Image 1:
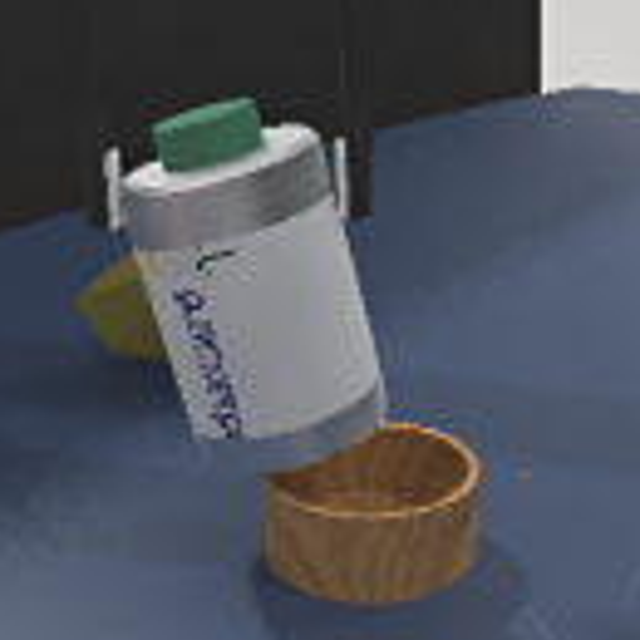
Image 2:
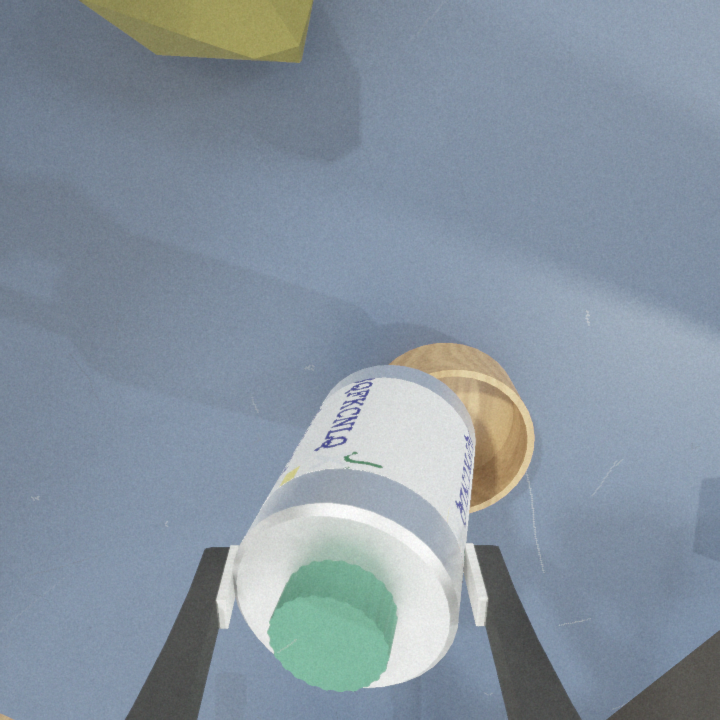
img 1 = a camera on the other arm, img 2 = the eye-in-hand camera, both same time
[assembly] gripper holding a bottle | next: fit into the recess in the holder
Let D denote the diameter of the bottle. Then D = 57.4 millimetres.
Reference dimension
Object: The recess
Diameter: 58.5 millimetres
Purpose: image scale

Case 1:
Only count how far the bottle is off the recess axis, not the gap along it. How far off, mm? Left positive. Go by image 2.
19.0 mm
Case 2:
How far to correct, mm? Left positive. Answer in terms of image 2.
-19.0 mm
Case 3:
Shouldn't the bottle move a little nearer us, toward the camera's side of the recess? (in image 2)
No
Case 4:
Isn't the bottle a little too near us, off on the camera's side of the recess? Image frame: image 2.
Yes
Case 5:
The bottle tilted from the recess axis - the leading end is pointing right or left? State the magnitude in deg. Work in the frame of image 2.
13 degrees right
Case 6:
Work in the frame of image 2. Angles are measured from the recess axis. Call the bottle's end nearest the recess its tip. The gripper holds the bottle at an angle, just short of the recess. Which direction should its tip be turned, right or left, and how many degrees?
Left, 13 degrees
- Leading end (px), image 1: x=295, y=429
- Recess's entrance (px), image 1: x=370, y=465
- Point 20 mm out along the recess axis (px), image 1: x=369, y=402
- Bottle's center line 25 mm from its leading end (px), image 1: x=272, y=353
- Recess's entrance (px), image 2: x=450, y=446
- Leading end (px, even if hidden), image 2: x=395, y=435
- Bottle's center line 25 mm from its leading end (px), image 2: x=383, y=472
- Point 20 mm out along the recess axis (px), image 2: x=458, y=475
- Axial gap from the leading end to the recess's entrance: 8.3 mm
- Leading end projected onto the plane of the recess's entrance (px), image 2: x=394, y=424
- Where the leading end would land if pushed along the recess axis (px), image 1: x=296, y=454
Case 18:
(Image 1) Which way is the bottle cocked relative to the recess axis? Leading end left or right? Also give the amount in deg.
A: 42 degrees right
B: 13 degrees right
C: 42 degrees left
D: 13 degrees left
B
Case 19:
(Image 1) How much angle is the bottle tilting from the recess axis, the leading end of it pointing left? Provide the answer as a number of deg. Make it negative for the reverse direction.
-13
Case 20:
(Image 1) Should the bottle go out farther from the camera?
No
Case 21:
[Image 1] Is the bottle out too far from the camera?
Yes
